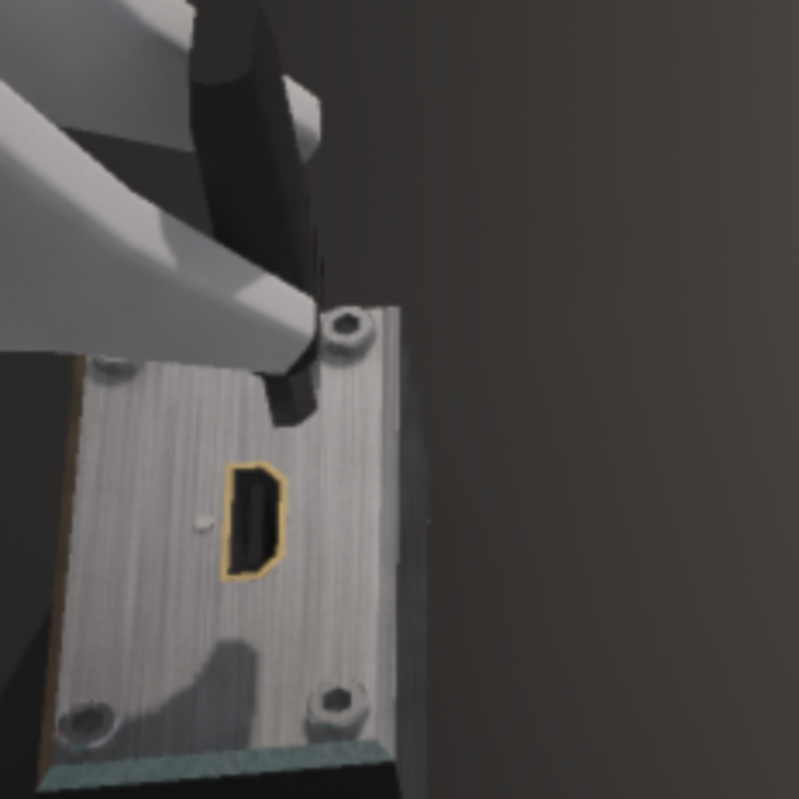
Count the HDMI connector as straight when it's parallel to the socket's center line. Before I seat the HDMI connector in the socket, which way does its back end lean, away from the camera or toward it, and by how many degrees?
Away from the camera, by 7 degrees.

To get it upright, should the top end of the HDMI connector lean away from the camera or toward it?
toward

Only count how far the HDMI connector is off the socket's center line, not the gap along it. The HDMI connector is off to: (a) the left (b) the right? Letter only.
b
